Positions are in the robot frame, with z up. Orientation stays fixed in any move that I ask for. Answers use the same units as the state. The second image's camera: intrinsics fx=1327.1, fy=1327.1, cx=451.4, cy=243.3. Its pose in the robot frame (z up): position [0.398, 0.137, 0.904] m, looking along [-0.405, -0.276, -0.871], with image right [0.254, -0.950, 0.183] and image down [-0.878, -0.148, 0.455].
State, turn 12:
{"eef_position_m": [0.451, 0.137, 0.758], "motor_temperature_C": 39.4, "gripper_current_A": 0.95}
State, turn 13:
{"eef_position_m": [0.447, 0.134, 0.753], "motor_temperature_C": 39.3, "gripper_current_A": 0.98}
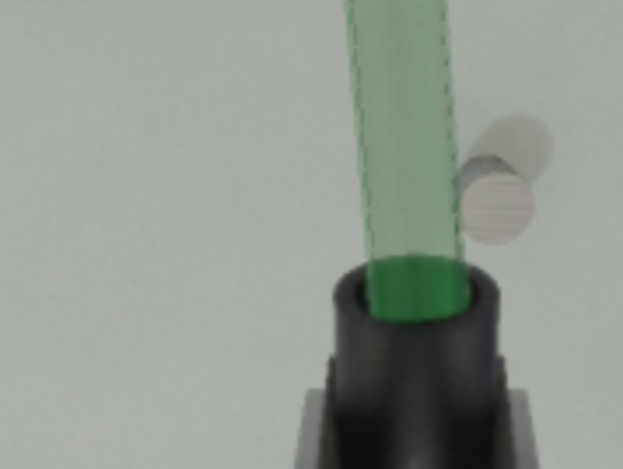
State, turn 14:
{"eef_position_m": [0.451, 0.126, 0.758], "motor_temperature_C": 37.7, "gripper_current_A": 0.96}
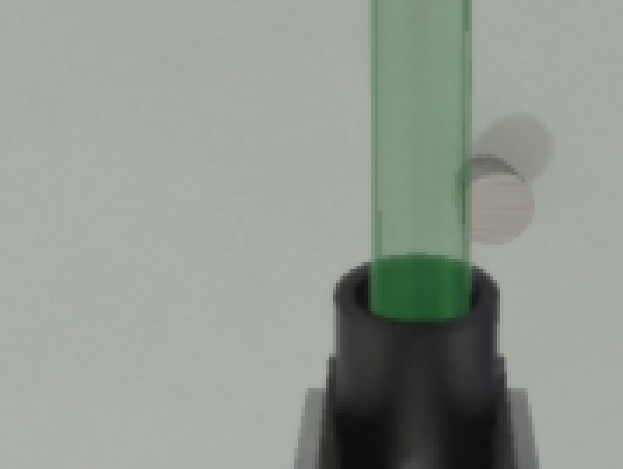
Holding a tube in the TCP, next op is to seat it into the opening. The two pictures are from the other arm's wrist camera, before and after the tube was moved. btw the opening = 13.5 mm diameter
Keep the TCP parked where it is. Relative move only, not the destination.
[0.000, 0.000, 0.000]

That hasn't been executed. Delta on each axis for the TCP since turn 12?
[0.000, -0.011, 0.000]

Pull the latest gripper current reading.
0.96 A
